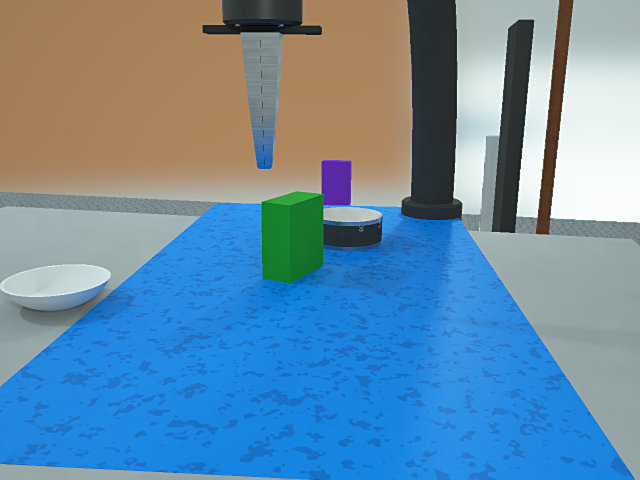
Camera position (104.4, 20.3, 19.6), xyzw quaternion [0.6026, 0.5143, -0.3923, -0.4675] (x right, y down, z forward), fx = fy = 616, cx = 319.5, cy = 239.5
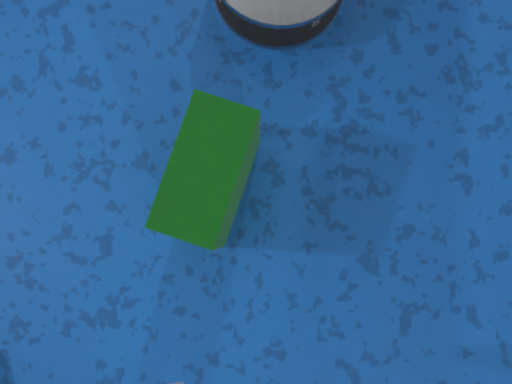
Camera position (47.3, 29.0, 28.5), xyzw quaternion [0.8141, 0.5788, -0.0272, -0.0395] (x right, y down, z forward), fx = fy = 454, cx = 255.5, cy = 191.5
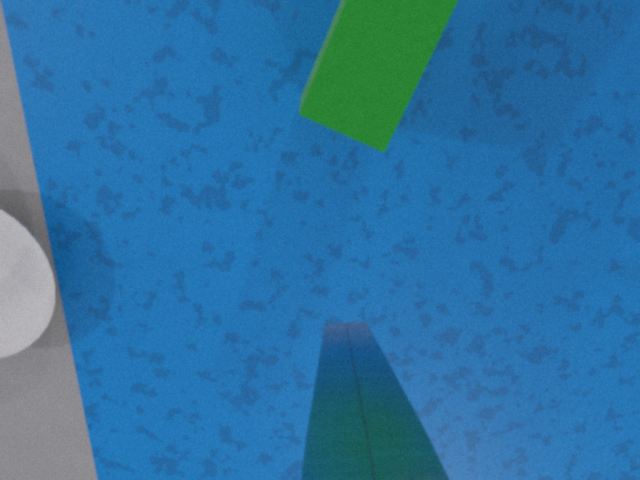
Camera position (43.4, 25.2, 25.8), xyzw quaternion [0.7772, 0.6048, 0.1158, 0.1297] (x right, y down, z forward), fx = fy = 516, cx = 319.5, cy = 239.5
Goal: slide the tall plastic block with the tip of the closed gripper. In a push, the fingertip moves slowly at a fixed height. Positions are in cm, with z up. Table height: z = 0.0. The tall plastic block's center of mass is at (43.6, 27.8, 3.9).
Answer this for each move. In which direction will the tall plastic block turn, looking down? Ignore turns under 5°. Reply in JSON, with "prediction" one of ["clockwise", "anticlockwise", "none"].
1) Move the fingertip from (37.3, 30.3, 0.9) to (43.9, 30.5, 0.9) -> {"prediction": "clockwise"}
